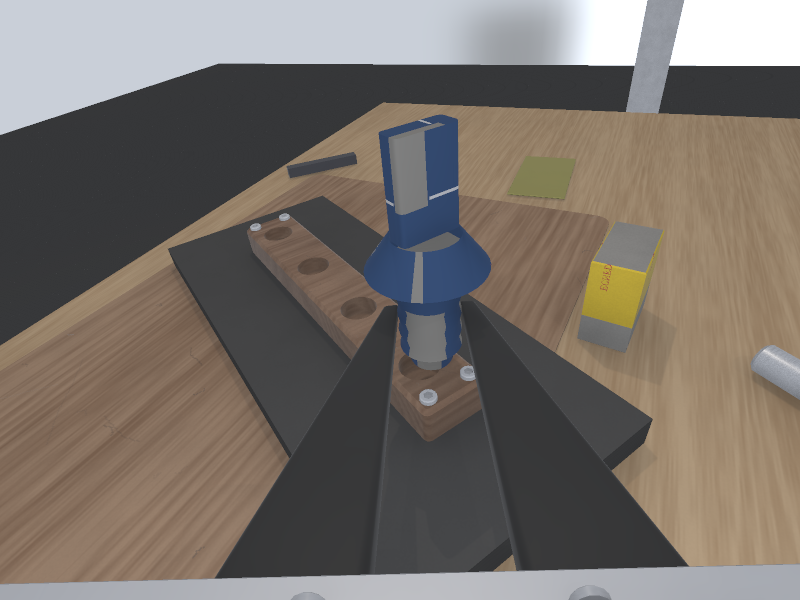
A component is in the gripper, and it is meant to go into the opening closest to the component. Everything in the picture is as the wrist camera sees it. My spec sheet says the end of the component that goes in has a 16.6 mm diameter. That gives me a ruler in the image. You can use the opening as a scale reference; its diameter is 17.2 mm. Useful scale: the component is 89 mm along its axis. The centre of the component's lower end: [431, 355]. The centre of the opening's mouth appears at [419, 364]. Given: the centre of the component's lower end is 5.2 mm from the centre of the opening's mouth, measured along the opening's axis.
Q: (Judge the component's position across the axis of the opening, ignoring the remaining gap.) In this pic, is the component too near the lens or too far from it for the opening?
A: Too near
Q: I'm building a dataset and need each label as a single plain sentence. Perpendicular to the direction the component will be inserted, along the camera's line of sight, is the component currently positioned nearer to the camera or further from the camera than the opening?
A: It is positioned nearer to the camera.
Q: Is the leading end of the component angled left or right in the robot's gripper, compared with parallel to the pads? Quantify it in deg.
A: 0°
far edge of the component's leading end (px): [430, 342]
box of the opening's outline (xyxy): [398, 349, 441, 380]
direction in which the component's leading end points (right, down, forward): [0.08, 0.80, 0.59]
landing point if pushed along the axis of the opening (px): [432, 365]
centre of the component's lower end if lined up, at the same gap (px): [418, 354]
